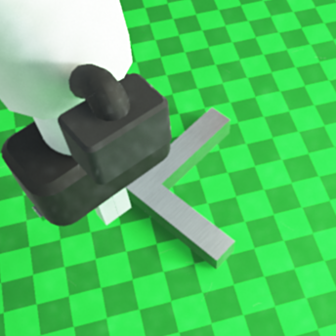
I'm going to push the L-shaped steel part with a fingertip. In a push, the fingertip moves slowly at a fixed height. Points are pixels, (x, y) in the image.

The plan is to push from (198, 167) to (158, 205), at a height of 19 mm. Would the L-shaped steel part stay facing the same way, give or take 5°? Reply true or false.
true
